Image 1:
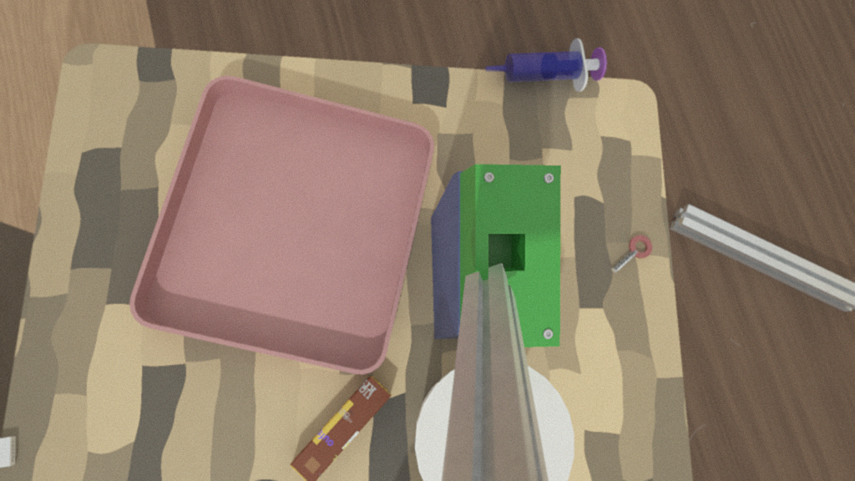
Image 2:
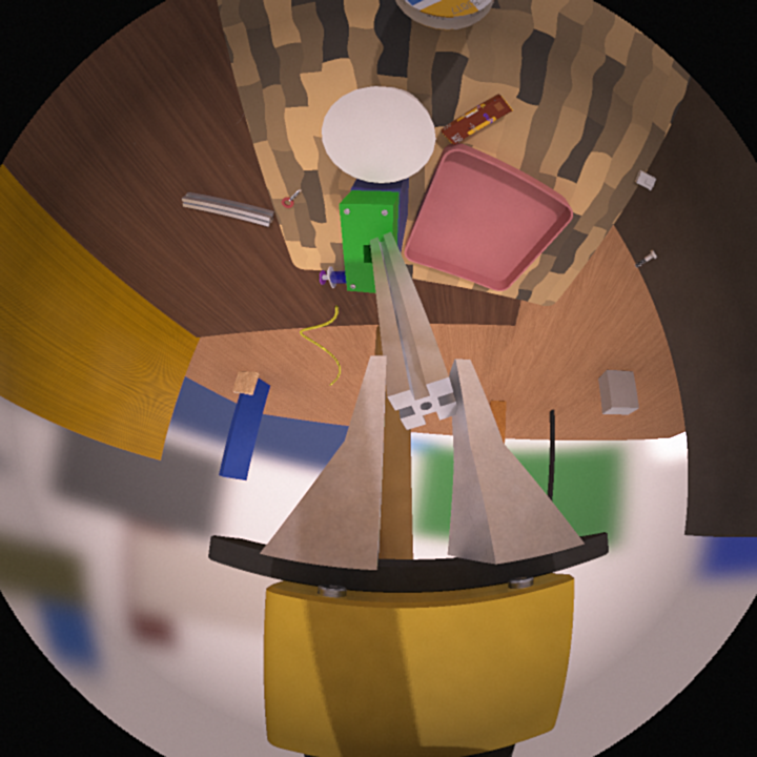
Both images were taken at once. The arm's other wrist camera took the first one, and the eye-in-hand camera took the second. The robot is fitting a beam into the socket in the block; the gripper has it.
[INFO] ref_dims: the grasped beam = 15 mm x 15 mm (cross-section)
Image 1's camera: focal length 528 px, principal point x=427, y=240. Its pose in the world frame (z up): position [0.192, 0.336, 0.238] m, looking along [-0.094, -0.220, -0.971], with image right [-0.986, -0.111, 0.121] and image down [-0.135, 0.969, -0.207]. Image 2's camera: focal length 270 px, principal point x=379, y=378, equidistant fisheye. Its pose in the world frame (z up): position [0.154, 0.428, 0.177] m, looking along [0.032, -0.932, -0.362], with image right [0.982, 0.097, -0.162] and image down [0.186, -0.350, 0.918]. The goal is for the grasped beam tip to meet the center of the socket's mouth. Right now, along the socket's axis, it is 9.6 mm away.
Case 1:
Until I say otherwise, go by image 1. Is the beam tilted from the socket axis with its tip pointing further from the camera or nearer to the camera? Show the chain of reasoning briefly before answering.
Tip at x=490, y=286
50 mm back along its center line: x=492, y=336
If it were straight, that would be at x=530, y=304
The difference has a component of 26.2 px nearer to the camera
At about 3.22 px/mm, that's 26.2 / 3.22 = 8.1 mm
Its back end leans asin(8.1 / 50) = 9° that way, so its tip points further from the camera
Answer: Further
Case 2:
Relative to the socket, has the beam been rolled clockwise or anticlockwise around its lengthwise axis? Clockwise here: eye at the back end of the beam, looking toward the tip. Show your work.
Across its tip, its midline runs from x=472, y=293 to x=508, y=280
Matched to the socket, that would run from x=471, y=286 to x=509, y=287
So it's rolled about 22° anticlockwise
Answer: Anticlockwise
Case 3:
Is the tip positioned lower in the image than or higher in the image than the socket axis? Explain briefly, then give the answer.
Tip at x=490, y=286, socket at x=506, y=252
Gap along the axis ≈ 9.6 mm
Pushed straight in, it lands at x=484, y=284
Its miss has a component of 36.5 px toward the bottom of the picture
Scale that way ≈ 2.42 px/mm
Offset = 36.5 / 2.42 = 15.1 mm
Answer: Lower
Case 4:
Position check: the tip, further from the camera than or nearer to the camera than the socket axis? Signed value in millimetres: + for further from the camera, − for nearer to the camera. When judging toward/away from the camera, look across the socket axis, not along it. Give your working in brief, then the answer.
Image 1: tip at x=490, y=286, socket at x=506, y=252
Image 2: tip at x=384, y=245, socket at x=373, y=254
Let g be the gap along the axis, d the offset away from image 1's camera, and s the offset downward in image 1
s ≈ 15.1 mm
In image 1 it looks -4.5 mm out along the axis: 0.27 g + 0.95 d - 0.12 s = -4.5
In image 2 it looks -8.3 mm out along the axis: 0.51 g + 0.05 d - 0.86 s = -8.3
Solving: g = 9.7 mm, d = -5.6 mm
Answer: -5.6
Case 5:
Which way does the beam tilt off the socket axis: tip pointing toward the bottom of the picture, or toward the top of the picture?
Up
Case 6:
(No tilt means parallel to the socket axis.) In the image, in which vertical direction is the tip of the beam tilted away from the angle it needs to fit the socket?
Up
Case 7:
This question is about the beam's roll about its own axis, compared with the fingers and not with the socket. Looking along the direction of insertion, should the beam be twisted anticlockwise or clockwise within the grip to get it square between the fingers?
clockwise
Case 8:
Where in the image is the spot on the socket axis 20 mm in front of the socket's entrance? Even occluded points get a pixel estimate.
x=521, y=254
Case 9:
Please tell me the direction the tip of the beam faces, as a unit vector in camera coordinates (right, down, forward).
[0.10, -0.21, 0.97]
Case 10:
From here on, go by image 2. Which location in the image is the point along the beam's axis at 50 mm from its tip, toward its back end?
x=392, y=272
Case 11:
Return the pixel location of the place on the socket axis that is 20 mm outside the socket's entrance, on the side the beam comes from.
x=368, y=268
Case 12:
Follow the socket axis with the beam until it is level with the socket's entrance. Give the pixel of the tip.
x=386, y=239
